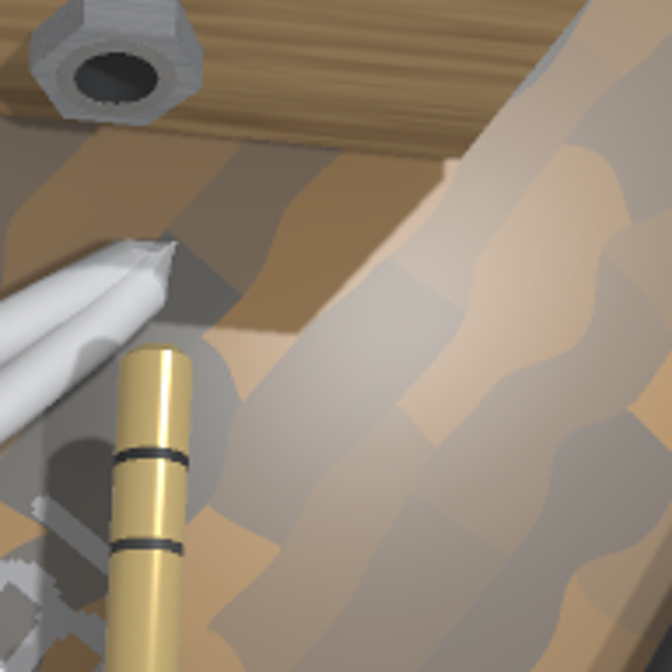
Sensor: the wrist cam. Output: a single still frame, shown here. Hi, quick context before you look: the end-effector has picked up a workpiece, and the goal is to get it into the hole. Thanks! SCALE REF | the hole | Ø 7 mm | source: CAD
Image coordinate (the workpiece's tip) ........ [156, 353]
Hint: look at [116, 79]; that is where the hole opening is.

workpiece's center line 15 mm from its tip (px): [147, 528]
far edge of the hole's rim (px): [115, 104]
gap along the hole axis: 21.1 mm
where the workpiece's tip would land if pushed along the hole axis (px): [168, 104]

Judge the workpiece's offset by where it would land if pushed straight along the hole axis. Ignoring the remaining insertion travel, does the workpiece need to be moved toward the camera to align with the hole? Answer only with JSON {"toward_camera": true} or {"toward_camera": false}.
{"toward_camera": true}

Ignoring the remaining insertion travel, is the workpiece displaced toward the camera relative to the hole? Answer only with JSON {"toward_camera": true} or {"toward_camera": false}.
{"toward_camera": false}

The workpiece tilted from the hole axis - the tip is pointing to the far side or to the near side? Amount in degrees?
0.0°

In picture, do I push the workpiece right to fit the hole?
No

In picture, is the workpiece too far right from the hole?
Yes
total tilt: 0.0°
